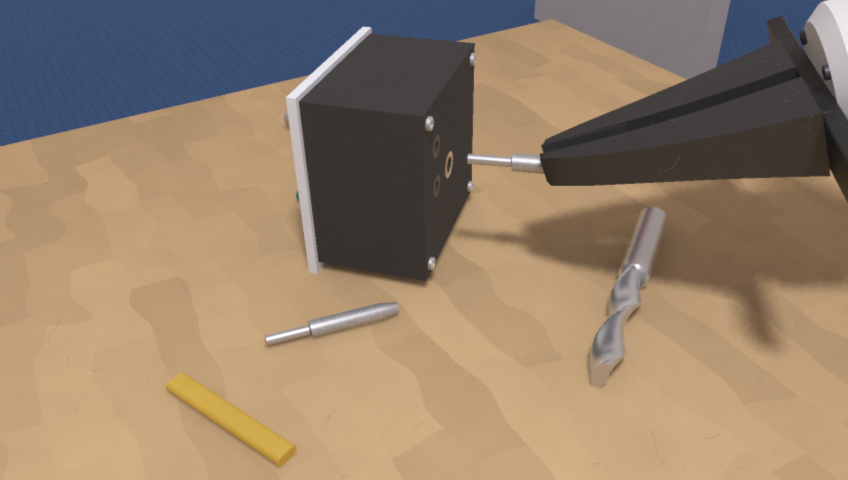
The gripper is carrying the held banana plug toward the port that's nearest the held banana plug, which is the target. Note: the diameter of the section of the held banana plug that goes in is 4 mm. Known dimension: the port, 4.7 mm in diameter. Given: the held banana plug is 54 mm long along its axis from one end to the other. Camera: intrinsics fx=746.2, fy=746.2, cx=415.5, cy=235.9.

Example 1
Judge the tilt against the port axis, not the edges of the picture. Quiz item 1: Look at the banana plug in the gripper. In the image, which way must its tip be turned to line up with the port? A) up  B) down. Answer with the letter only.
A

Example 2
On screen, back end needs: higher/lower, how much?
Lower, 3°

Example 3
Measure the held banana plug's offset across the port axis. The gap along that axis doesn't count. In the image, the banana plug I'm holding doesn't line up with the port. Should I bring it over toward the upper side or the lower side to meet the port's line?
upper
